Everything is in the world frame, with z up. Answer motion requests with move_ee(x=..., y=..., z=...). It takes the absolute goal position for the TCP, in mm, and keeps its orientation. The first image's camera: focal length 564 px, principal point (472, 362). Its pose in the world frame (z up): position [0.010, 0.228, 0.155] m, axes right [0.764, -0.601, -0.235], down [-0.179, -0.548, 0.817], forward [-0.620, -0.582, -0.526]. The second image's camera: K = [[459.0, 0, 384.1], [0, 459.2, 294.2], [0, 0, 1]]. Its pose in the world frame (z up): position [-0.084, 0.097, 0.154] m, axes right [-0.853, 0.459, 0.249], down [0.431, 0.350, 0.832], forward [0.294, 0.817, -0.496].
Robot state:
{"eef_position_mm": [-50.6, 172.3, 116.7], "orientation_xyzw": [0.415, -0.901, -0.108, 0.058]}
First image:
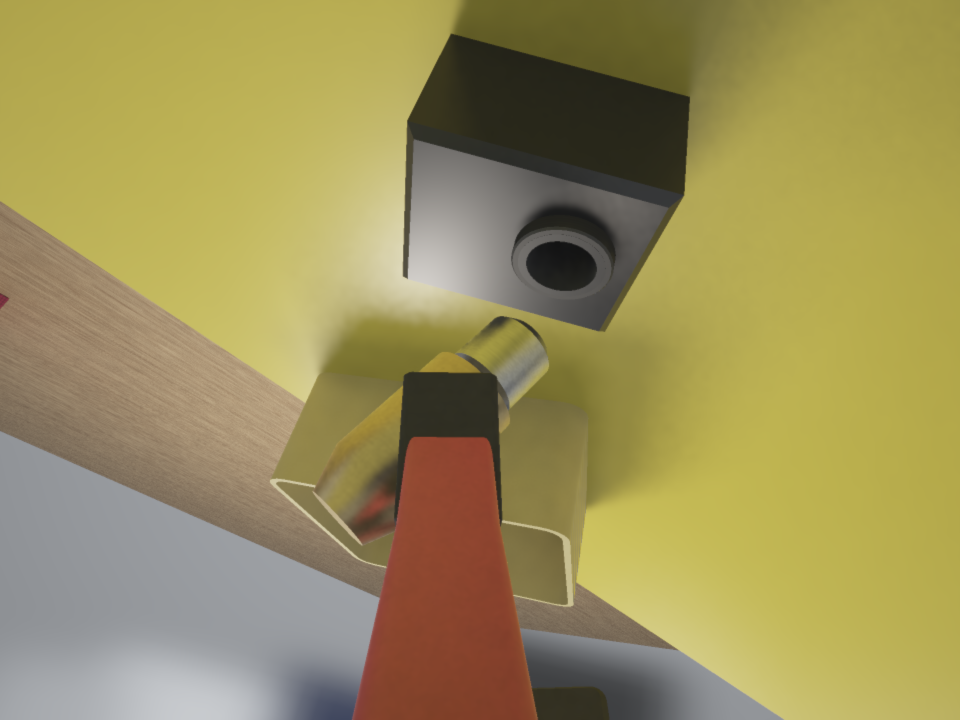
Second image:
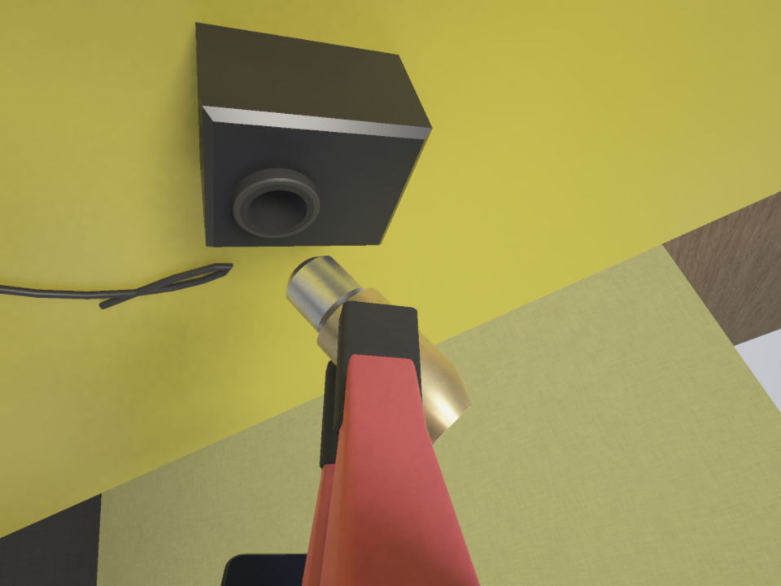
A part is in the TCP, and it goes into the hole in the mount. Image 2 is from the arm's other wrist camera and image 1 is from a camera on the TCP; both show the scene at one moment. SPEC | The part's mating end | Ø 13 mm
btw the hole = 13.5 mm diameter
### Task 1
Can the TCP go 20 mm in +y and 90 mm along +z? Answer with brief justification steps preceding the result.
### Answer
Now at [-50.6, 172.3, 116.7]
Move by [0.0, 20.0, 90.0]
x: -50.6 + 0.0 = -50.6
y: 172.3 + 20.0 = 192.3
z: 116.7 + 90.0 = 206.7
Answer: move_ee(x=-50.6, y=192.3, z=206.7)
